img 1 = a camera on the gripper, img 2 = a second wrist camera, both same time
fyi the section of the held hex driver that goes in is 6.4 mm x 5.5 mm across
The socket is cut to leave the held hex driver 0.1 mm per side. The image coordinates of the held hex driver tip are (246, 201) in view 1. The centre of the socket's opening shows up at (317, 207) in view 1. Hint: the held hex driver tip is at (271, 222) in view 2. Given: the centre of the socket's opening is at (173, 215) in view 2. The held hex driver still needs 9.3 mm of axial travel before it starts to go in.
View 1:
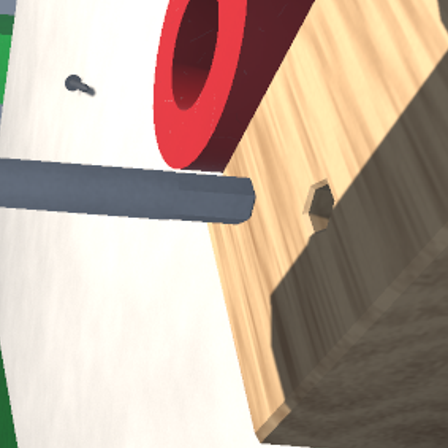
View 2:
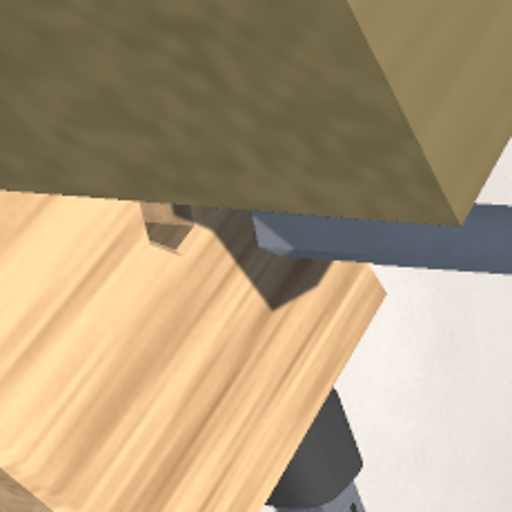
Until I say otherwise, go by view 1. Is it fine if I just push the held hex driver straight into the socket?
Yes. It's lined up and straight, so slide it straight in.
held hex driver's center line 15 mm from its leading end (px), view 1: (131, 192)
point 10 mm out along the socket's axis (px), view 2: (279, 223)
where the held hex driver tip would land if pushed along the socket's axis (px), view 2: (172, 215)
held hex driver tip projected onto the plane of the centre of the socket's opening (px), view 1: (317, 207)
